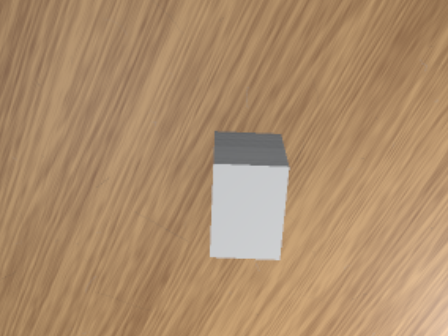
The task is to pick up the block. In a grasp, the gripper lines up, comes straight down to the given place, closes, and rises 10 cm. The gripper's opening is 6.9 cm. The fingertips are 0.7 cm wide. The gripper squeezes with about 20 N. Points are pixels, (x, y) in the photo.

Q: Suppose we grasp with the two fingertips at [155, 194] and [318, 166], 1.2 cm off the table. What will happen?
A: It's held firmly, and lifts cleanly.
